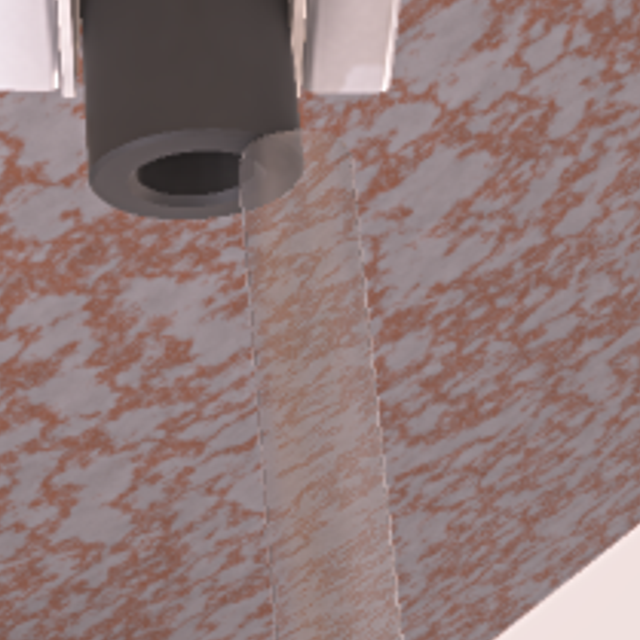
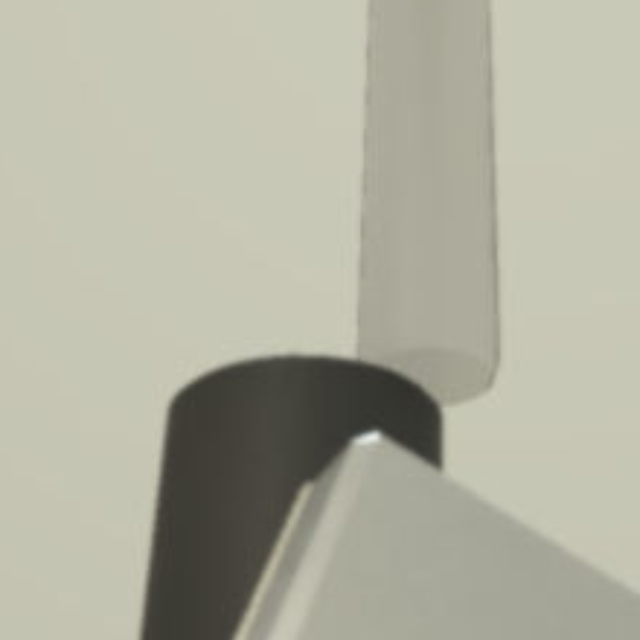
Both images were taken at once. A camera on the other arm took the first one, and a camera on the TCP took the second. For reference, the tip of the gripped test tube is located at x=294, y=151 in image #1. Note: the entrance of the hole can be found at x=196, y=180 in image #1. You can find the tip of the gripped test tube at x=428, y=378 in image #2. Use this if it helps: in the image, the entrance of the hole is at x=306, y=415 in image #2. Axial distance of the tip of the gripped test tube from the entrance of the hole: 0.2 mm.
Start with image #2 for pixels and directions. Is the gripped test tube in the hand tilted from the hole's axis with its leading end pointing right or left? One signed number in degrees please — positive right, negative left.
0
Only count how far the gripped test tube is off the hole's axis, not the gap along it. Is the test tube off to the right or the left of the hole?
It's off to the right.
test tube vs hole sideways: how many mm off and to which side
7.1 mm, right
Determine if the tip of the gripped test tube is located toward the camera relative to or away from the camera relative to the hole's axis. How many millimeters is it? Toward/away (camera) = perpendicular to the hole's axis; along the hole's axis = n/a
Toward, 4.7 mm
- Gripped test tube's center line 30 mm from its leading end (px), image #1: x=330, y=554
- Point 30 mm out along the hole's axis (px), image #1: x=225, y=571
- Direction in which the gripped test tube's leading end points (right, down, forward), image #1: [-0.07, -0.93, 0.36]
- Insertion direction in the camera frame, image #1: [-0.07, -0.93, 0.37]
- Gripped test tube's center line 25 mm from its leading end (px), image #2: x=429, y=33
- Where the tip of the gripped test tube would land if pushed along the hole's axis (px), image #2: x=428, y=381
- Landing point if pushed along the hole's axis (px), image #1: x=294, y=149
